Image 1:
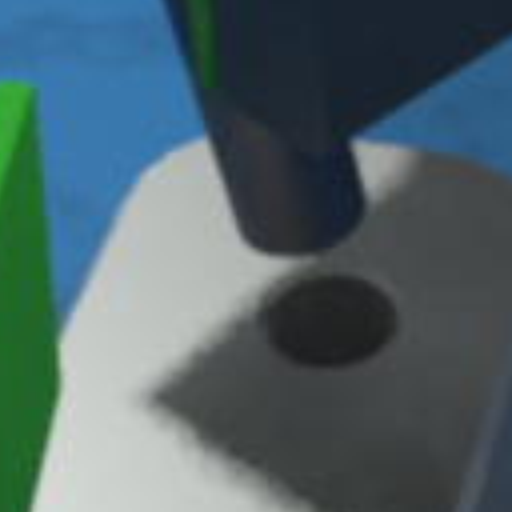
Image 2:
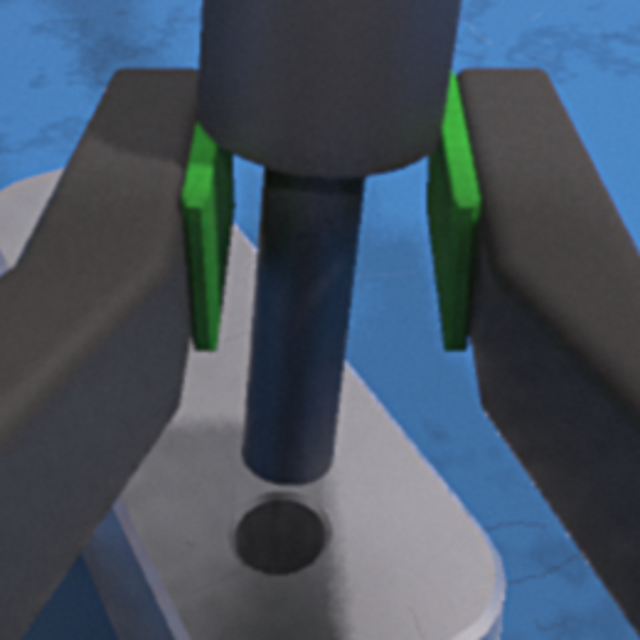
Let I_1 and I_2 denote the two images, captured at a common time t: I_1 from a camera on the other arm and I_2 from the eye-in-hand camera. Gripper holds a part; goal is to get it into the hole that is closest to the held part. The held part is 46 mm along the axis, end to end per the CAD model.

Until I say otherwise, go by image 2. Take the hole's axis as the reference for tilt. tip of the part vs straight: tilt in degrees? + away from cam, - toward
-6°
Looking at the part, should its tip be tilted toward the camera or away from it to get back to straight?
away
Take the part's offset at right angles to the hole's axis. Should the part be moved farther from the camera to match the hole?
No
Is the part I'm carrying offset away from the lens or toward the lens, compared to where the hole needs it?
It's offset away from the lens.
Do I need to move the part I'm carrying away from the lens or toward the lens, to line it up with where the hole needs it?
I need to move it toward the lens.
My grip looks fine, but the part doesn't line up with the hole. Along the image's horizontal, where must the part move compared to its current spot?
To the left of it.
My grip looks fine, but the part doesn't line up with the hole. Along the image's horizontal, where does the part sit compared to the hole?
To the right of it.
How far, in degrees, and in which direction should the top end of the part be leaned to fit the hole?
6° to the left
